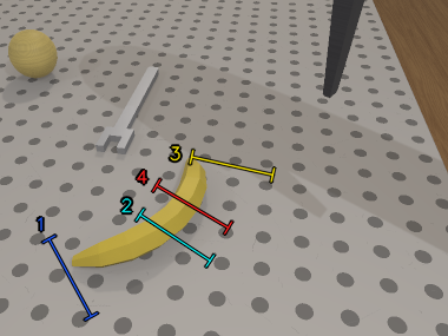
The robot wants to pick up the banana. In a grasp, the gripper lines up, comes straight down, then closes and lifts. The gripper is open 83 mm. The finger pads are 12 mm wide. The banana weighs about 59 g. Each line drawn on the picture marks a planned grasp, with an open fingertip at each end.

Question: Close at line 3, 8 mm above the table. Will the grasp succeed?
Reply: No.
